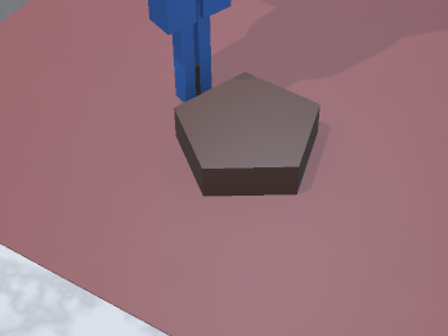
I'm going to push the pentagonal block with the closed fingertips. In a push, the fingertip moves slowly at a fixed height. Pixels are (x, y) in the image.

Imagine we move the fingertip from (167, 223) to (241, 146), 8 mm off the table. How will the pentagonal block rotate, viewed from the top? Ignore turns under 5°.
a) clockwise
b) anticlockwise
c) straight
c
